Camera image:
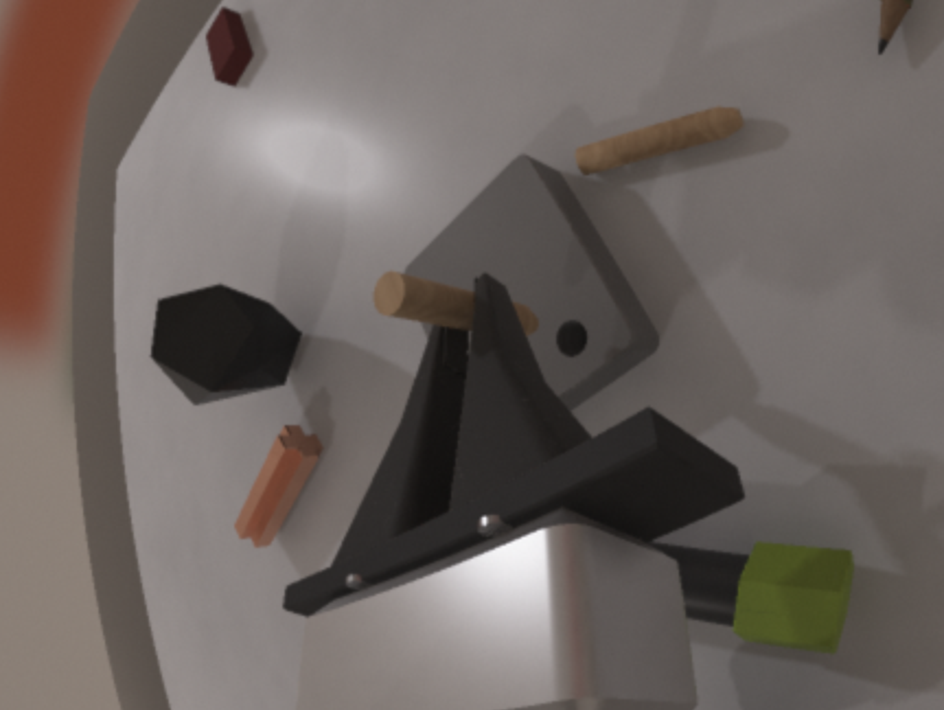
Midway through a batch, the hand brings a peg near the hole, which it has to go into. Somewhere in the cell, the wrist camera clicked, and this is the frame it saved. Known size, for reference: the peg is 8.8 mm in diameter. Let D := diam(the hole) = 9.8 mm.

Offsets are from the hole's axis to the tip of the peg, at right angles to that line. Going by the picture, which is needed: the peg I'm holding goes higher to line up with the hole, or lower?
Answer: lower

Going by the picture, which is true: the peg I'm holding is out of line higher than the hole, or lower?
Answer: higher

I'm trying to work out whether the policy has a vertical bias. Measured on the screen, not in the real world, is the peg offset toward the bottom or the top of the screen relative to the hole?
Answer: Top

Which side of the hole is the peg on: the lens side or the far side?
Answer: the far side

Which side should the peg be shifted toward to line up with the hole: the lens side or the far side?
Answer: the lens side

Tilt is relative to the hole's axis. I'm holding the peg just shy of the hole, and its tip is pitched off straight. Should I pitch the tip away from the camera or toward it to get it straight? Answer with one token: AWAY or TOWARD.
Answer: TOWARD

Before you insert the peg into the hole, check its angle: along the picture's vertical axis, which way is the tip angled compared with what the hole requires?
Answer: Down

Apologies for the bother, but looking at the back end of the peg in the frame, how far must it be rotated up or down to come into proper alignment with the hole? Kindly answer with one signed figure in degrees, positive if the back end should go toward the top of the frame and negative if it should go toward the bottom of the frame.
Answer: -2°
